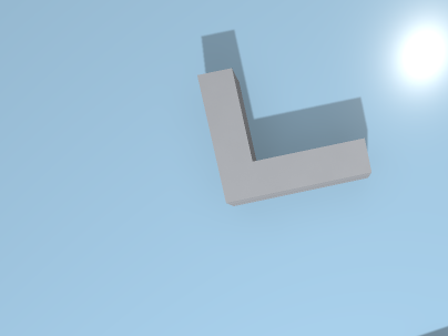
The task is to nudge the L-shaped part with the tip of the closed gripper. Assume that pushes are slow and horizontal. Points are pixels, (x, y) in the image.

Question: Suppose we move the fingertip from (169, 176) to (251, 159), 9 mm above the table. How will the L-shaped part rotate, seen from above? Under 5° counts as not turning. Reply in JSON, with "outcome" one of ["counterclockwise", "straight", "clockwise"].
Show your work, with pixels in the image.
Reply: In the image, it goes mostly right.
The center of mass is at (270, 154).
The push's line passes through the center of mass.
Pushing right, through the center of mass, slides it with almost no turn.
Answer: {"outcome": "straight"}
